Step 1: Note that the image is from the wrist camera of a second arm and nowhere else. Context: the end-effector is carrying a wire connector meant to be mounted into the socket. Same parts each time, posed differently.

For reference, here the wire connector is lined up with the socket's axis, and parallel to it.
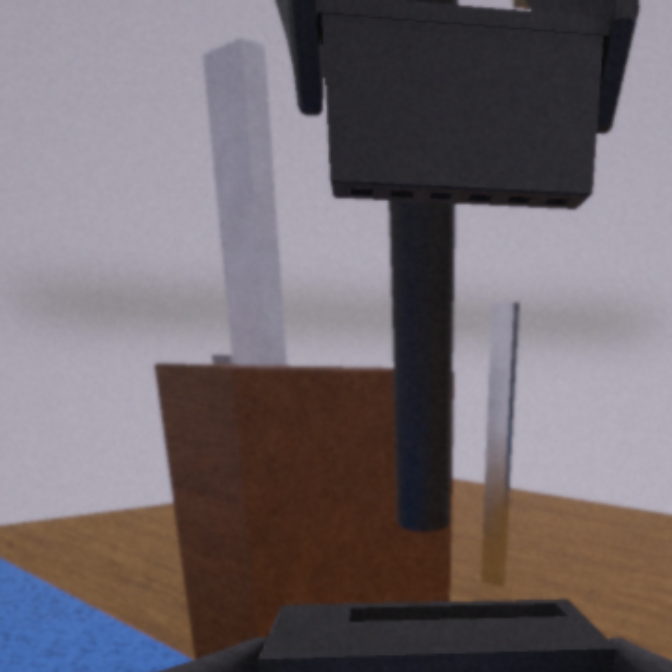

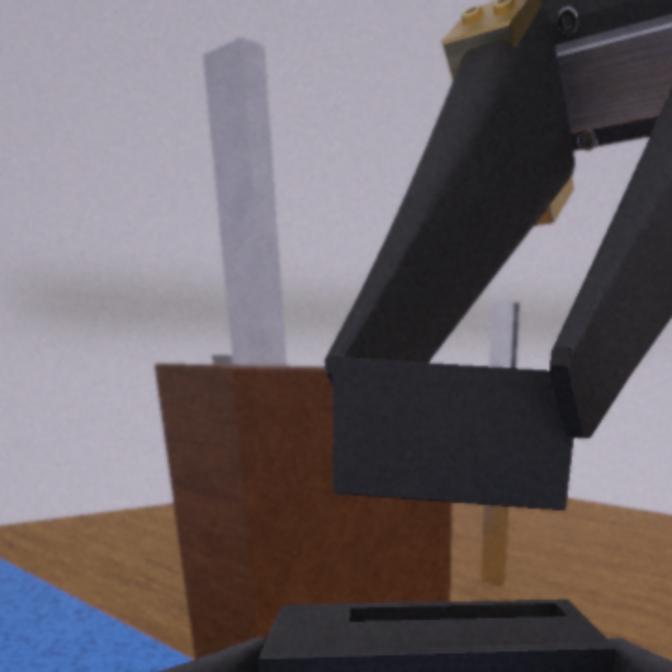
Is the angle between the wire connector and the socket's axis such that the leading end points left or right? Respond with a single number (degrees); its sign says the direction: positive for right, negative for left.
-2.8

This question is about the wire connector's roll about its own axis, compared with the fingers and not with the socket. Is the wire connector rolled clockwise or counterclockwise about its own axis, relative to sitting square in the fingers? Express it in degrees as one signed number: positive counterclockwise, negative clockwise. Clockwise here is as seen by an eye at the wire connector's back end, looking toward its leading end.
25.5

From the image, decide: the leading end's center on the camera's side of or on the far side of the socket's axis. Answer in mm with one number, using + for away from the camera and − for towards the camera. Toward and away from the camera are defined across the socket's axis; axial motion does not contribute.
-2.2

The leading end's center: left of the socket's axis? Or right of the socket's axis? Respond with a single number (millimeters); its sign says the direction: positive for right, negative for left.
-1.3

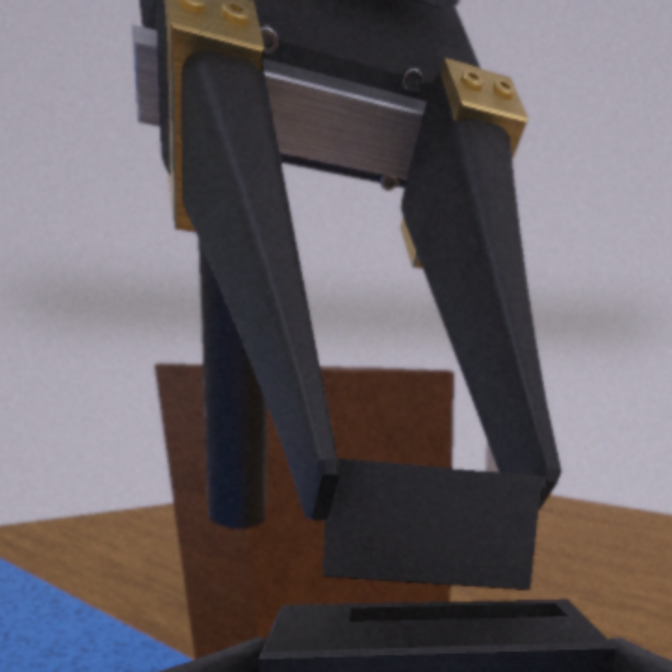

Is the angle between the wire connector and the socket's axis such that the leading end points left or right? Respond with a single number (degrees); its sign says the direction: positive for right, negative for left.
-4.1

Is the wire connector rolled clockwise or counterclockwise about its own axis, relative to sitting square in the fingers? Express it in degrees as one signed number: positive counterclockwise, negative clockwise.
-18.4

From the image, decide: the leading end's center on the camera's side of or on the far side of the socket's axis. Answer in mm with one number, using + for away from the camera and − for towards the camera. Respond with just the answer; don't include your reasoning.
7.4

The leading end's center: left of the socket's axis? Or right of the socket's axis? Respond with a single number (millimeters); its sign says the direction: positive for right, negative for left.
-5.7

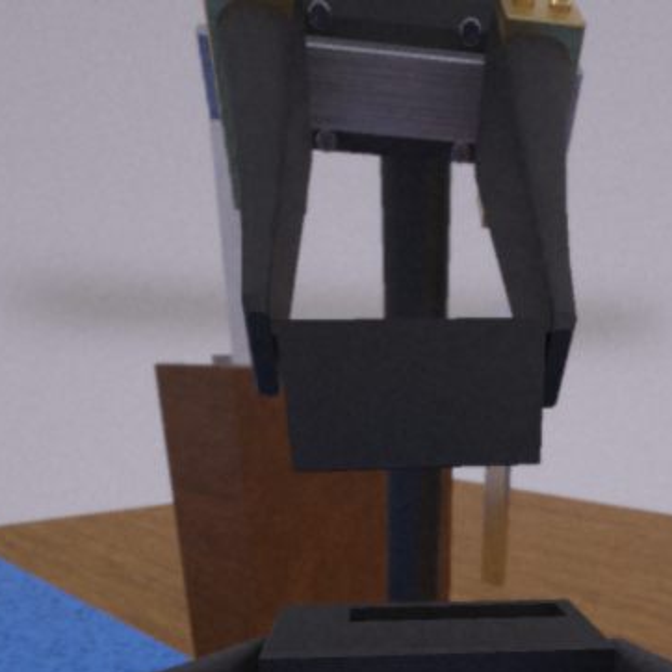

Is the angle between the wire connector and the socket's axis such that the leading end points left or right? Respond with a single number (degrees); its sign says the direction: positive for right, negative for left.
1.4

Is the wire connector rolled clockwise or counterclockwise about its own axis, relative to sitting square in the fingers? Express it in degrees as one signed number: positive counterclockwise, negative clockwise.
0.3

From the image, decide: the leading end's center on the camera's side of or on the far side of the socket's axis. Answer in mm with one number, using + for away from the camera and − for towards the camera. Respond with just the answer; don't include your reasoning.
-6.8

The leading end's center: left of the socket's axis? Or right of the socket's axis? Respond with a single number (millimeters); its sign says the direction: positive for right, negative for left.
-6.9

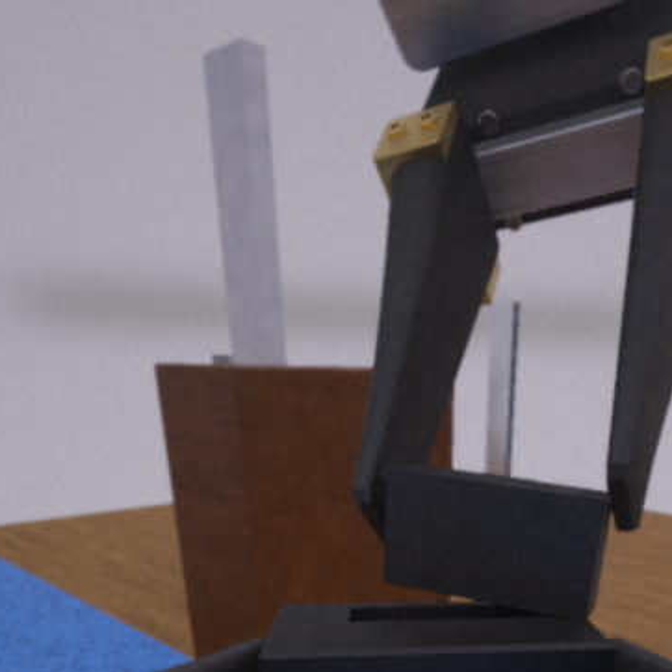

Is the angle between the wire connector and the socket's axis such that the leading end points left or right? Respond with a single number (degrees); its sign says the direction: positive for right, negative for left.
-4.2

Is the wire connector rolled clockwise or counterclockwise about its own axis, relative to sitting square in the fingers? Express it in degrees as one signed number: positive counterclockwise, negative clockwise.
-0.2

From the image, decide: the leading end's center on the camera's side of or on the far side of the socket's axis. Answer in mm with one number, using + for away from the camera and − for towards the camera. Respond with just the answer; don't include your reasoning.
1.6

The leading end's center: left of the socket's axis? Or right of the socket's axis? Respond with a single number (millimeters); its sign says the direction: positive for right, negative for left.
5.5

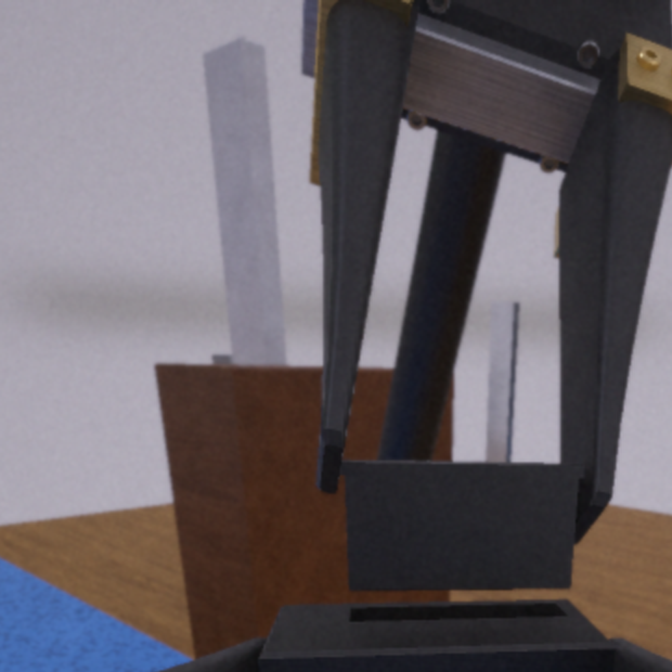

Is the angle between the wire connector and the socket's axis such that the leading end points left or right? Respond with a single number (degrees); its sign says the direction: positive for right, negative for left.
-0.4

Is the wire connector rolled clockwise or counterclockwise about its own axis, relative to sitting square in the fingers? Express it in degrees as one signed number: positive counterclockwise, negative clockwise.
-1.3

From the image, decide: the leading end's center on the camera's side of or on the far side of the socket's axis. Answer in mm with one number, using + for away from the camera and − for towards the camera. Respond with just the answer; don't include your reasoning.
-2.3

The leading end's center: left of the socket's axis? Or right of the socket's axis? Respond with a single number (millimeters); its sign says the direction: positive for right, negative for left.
0.2

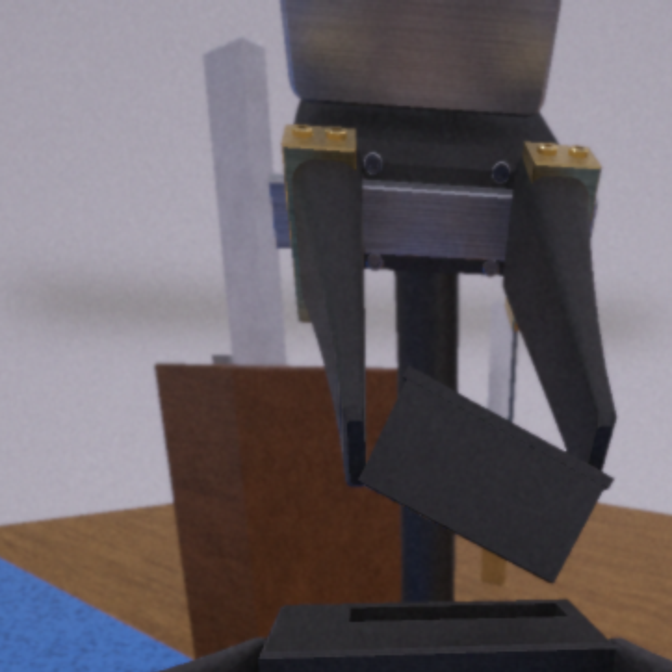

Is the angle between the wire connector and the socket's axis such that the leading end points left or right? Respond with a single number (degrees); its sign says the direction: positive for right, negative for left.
-26.8

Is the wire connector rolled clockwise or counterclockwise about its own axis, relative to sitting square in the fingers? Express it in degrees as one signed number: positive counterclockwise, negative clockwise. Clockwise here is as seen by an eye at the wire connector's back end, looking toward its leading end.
-6.8

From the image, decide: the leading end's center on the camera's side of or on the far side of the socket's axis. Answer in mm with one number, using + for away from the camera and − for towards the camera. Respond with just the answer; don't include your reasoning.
3.2

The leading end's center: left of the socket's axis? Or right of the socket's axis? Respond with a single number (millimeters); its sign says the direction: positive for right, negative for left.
-0.3

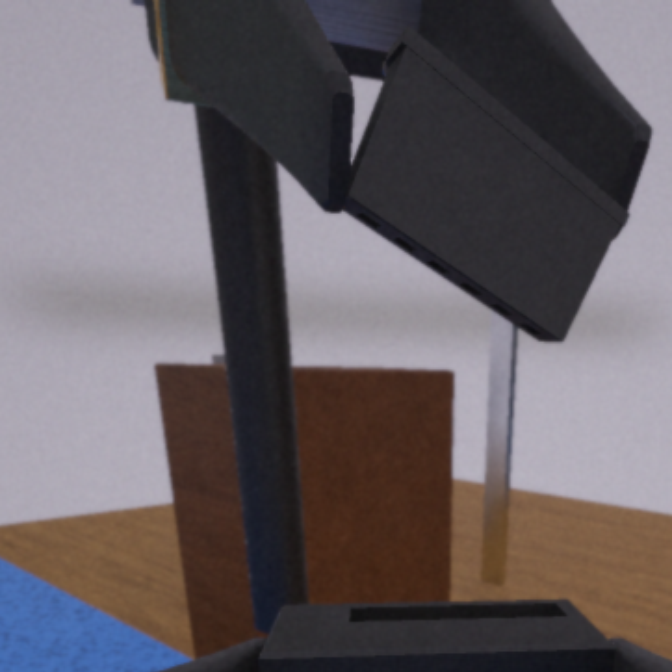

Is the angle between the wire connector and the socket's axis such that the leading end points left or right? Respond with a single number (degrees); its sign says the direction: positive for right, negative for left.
-25.5

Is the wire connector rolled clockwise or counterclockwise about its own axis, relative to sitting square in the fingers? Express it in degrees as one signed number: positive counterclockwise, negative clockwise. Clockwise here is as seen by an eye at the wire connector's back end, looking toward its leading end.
-1.3

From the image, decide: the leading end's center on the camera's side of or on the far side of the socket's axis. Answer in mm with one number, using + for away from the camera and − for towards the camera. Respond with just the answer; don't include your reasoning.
-2.2

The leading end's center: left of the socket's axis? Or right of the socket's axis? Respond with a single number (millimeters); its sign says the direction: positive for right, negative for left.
-0.8
